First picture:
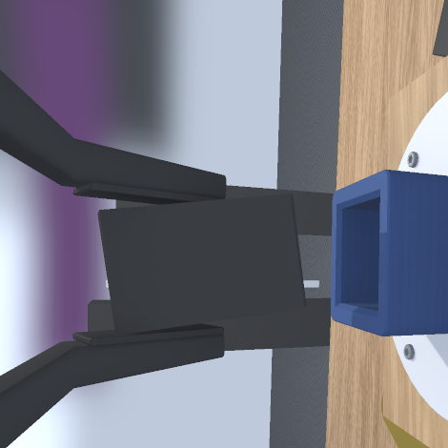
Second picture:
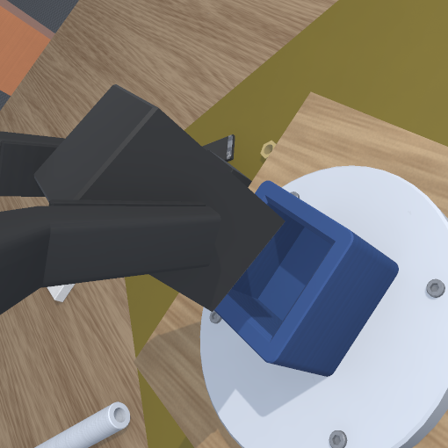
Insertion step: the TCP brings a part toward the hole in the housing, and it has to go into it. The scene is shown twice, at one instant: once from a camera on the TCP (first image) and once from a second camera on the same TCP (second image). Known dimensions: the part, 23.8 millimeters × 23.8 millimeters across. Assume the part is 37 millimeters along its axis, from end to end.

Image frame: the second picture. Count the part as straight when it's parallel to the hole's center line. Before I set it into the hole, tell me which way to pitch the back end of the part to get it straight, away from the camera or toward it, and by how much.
Toward the camera by 7°

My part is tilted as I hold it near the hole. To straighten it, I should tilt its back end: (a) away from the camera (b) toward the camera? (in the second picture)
b

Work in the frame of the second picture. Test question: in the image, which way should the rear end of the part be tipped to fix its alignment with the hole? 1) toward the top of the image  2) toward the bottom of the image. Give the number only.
2

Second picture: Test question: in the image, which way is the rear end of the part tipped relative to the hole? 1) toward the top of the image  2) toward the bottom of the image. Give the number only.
1
